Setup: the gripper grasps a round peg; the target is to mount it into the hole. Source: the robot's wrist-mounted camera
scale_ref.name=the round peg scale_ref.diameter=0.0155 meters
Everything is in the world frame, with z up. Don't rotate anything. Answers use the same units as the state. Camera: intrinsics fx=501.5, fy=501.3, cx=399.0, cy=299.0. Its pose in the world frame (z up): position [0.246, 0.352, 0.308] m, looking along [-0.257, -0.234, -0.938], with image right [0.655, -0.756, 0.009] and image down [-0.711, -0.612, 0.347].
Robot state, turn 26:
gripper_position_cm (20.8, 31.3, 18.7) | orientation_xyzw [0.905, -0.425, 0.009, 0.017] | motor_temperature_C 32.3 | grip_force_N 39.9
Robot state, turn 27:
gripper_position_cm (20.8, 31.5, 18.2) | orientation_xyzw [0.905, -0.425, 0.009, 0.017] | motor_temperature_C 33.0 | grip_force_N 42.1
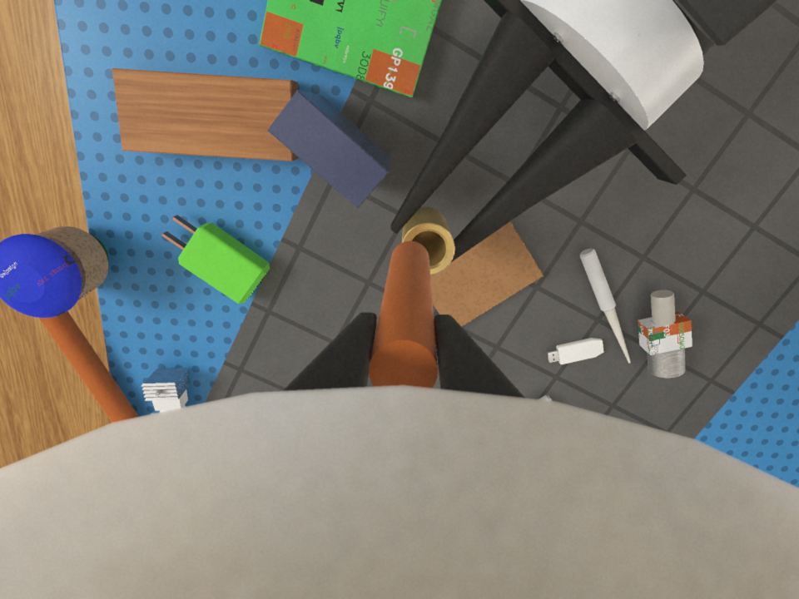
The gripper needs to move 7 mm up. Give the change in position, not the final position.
(0.0, 0.0, 0.7)

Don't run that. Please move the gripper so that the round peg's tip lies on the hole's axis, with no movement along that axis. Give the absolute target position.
(21.3, 30.9, 18.2)
